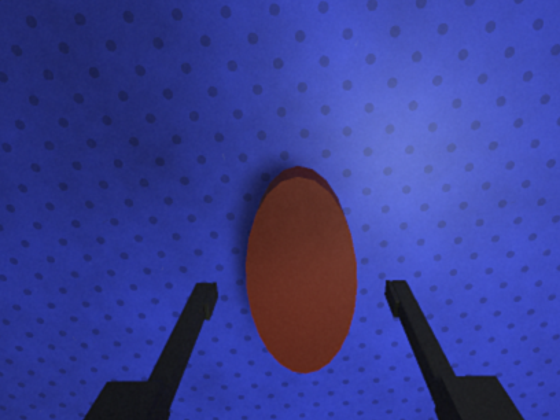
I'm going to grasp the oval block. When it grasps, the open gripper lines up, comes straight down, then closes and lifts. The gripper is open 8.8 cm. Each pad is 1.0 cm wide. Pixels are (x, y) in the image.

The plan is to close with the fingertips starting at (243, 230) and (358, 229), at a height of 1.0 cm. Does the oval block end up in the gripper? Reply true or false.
true
